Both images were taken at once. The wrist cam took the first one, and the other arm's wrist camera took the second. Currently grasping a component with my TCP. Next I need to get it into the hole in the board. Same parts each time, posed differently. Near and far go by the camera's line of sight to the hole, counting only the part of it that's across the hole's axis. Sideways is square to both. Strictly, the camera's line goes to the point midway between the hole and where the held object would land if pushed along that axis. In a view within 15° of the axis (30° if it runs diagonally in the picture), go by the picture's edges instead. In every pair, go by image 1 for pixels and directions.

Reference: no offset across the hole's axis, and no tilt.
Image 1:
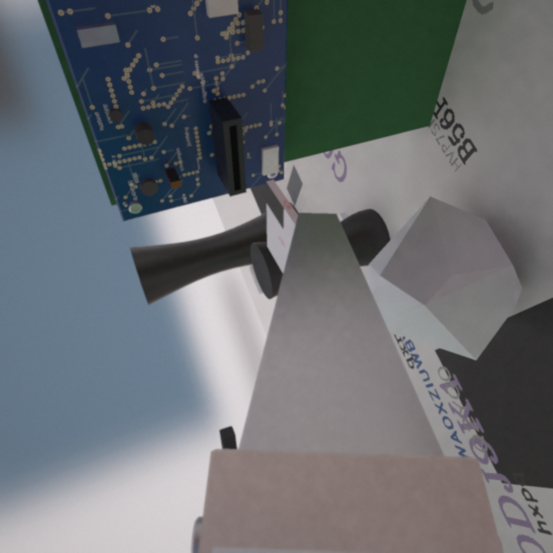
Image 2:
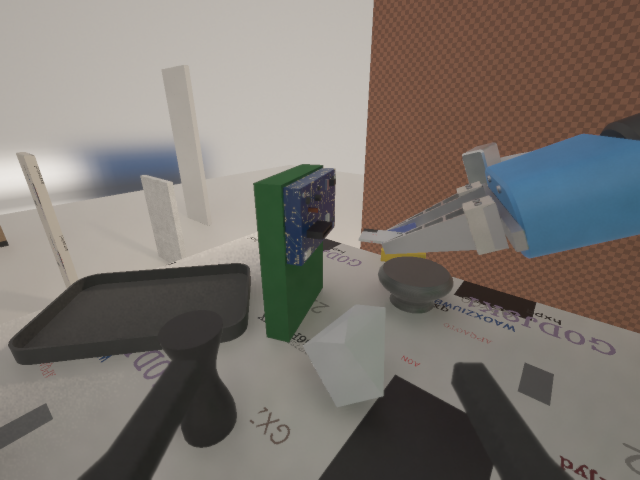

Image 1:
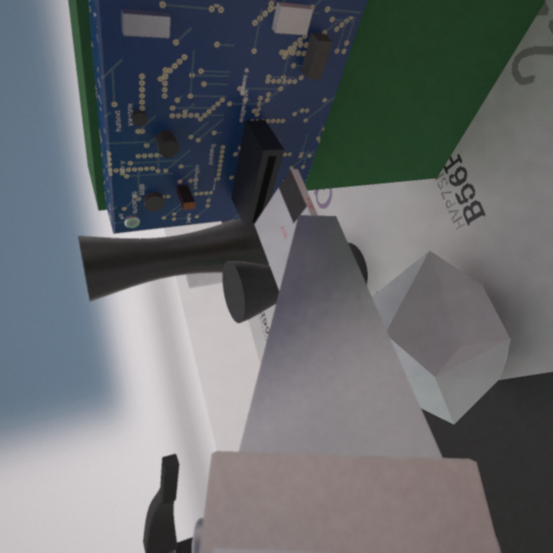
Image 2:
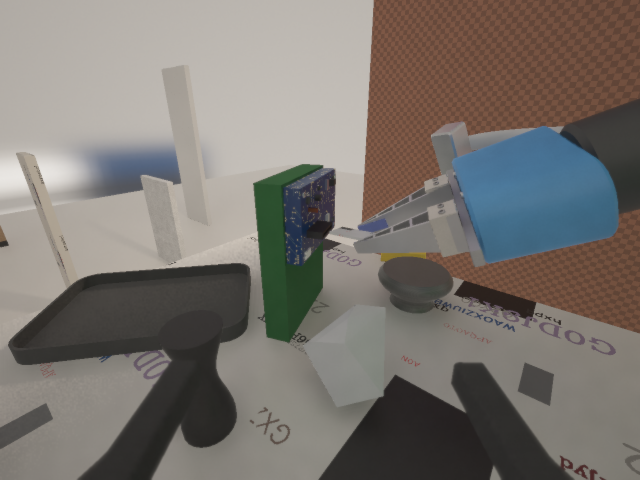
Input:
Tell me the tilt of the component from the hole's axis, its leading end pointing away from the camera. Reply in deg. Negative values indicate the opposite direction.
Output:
-10
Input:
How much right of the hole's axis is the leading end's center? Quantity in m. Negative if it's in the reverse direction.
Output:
0.0017
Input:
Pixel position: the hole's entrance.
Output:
x=263, y=191
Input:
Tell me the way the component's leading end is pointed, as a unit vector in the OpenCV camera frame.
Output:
[-0.33, -0.87, 0.37]

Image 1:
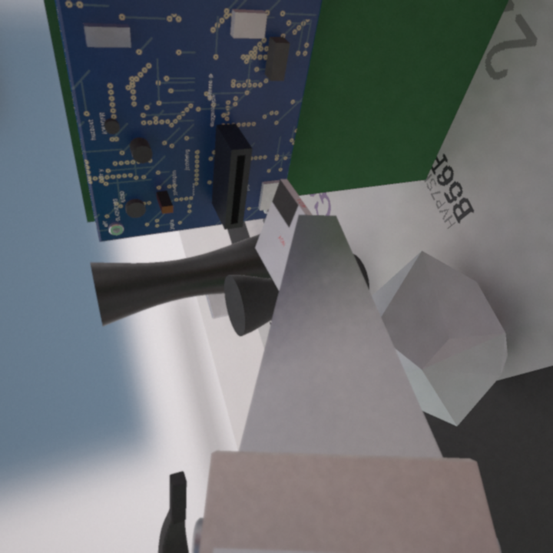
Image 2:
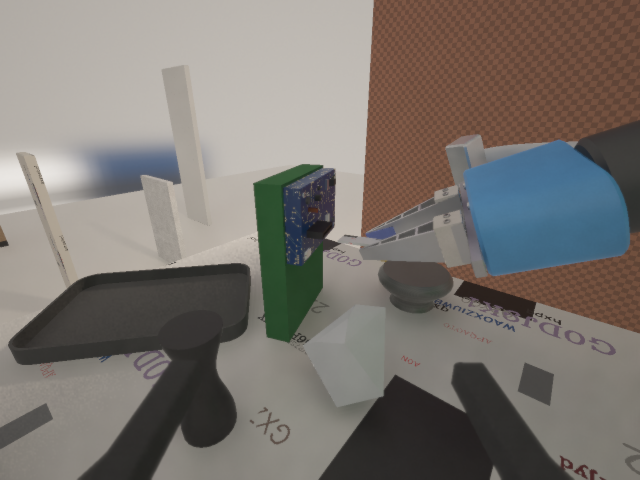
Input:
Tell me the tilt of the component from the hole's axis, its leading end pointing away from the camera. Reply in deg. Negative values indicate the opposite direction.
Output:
0
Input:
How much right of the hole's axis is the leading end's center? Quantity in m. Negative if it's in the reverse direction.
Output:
0.0047
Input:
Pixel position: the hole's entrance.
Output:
x=237, y=191
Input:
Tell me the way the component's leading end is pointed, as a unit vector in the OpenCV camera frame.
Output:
[-0.39, -0.70, 0.60]

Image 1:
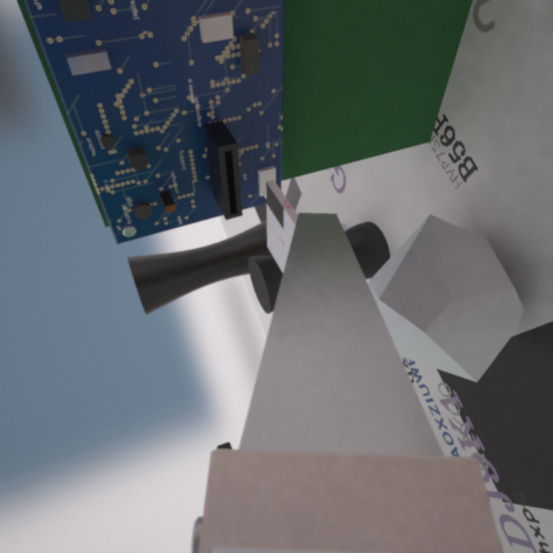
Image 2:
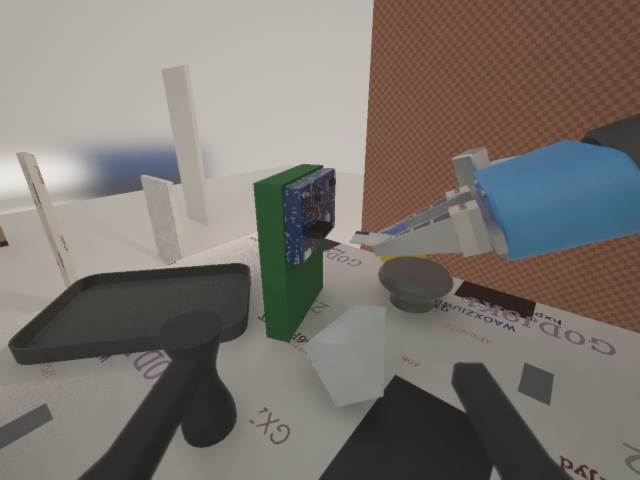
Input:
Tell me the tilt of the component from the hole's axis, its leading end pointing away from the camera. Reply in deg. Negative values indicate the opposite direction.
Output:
0
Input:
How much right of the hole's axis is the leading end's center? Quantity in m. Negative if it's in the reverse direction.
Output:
0.0052
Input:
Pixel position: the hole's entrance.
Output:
x=231, y=184
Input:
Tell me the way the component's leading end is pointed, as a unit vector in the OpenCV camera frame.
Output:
[-0.39, -0.70, 0.60]
